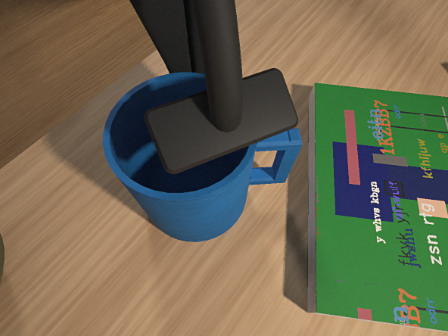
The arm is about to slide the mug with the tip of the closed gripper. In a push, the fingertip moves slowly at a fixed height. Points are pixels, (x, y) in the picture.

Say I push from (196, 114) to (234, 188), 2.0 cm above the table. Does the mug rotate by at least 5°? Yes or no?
Yes
